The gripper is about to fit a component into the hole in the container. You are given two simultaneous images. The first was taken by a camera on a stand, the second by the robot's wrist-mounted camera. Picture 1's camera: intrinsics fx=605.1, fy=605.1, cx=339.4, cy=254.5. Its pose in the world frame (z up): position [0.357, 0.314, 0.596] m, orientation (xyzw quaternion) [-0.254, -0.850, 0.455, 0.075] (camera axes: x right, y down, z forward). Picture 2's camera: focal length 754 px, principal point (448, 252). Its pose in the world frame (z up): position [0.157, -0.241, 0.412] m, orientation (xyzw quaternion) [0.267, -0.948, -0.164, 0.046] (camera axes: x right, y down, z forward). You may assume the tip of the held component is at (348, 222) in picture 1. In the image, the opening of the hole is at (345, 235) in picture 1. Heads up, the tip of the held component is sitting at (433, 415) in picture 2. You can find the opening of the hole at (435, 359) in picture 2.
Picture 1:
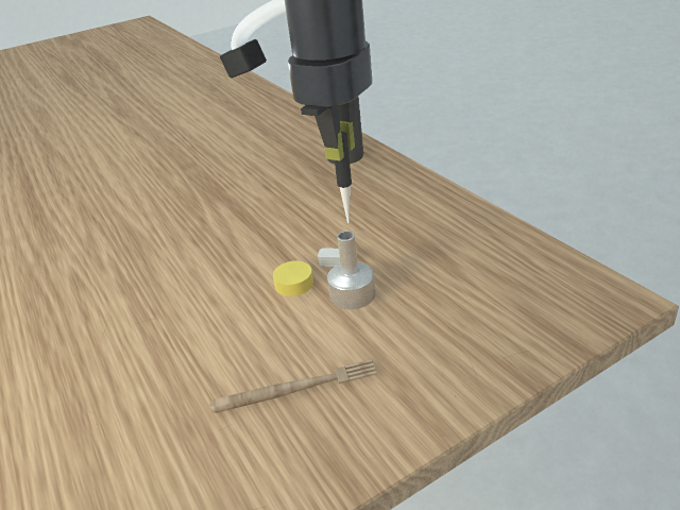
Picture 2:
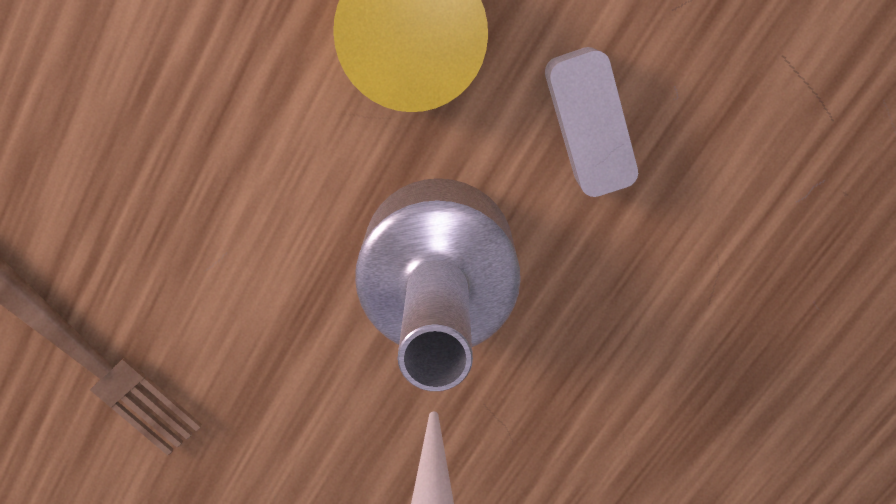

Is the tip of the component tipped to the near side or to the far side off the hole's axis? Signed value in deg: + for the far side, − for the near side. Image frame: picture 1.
-0.5
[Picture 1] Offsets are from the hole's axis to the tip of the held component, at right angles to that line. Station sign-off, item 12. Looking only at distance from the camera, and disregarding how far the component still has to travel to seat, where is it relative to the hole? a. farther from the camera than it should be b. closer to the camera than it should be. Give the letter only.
b
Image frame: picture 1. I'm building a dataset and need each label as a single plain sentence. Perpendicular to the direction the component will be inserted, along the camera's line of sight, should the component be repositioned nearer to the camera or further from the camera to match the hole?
It should be repositioned further from the camera.
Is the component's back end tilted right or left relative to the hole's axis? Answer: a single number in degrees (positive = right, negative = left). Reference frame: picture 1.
+0.3
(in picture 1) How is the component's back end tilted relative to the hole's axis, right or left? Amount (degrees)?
Right, 0.3°
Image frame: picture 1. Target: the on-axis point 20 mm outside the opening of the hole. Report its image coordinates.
(343, 219)
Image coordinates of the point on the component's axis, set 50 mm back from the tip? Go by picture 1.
(344, 180)
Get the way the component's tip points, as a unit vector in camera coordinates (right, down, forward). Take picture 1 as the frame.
[0.10, 0.82, 0.57]
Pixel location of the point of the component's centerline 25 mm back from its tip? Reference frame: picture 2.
(432, 483)
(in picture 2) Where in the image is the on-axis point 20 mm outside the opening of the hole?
(433, 401)
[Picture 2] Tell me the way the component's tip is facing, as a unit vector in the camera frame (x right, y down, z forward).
[-0.01, -0.34, 0.94]
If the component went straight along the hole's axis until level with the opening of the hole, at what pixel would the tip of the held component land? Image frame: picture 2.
(434, 378)
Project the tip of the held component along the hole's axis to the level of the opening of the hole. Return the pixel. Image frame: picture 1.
(350, 236)
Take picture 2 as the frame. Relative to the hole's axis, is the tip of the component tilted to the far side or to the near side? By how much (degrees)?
0.0°
